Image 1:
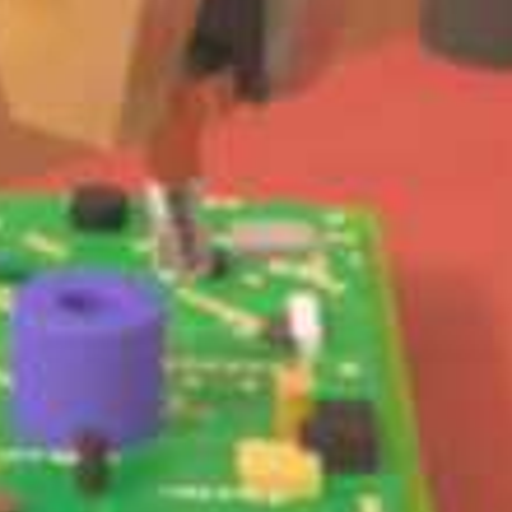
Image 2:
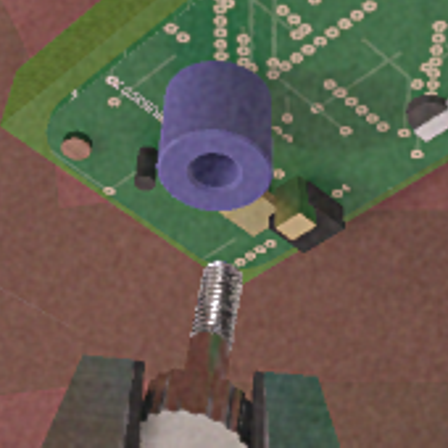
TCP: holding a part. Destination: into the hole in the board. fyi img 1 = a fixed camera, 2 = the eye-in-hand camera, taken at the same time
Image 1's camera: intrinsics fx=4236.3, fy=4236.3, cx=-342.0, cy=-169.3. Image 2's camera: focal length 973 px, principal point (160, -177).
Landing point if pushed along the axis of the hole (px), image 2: (224, 230)
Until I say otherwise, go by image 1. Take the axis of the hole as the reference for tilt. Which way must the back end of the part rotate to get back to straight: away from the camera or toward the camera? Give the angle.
Away from the camera, 5°
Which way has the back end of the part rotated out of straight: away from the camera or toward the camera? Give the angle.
Toward the camera, 5°
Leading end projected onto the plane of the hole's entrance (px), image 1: (180, 332)
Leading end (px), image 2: (223, 274)
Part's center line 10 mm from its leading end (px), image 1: (176, 186)
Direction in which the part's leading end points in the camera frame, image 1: [0.12, 0.92, 0.37]
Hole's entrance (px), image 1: (90, 299)
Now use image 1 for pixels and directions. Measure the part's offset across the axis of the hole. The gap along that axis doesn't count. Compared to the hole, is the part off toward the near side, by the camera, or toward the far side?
Toward the near side, 7.5 mm.
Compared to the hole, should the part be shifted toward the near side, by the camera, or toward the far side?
Toward the far side, 7.5 mm.
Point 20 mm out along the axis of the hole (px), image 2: (208, 295)
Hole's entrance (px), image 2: (214, 173)
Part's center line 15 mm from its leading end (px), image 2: (206, 369)
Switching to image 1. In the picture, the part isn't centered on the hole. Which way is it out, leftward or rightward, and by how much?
Rightward, 10.0 mm
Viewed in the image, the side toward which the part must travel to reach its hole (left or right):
Left
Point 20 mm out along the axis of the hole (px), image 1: (94, 133)
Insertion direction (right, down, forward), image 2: [0.09, -0.48, 0.87]
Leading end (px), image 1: (182, 267)
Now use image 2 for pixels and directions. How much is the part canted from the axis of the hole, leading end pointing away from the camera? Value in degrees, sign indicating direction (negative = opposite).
1
